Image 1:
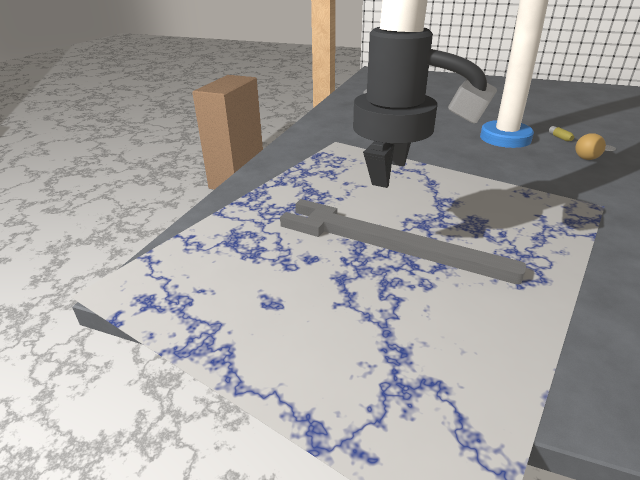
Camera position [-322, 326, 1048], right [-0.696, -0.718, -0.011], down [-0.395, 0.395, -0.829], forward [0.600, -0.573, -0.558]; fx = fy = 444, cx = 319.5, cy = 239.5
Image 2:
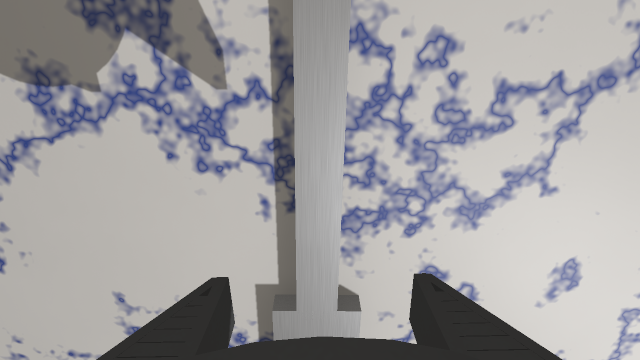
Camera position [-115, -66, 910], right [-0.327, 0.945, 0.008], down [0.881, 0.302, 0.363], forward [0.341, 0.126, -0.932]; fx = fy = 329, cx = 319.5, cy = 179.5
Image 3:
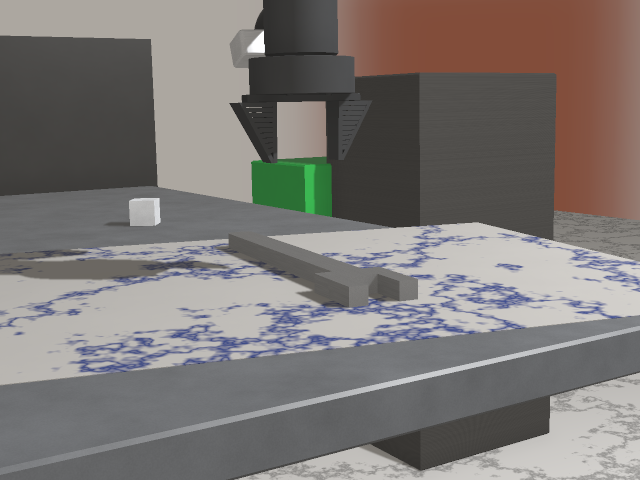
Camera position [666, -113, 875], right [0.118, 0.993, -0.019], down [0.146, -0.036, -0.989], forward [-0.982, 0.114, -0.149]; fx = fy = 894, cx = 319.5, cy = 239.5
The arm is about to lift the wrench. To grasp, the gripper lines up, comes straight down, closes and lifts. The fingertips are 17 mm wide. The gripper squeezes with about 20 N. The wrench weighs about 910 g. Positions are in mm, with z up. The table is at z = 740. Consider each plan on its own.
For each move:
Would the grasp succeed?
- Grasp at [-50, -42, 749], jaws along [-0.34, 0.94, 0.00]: Yes
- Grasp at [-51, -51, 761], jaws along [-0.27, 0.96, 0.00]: No
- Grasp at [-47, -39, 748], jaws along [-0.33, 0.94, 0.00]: Yes
